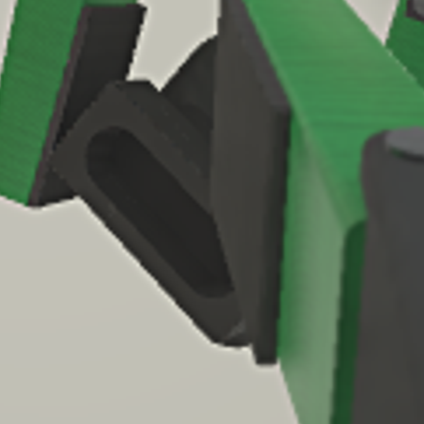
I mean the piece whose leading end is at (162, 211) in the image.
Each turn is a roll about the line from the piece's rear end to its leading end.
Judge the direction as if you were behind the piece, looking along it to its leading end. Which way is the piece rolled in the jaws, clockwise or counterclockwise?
Counterclockwise
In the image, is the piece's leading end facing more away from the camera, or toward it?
Toward
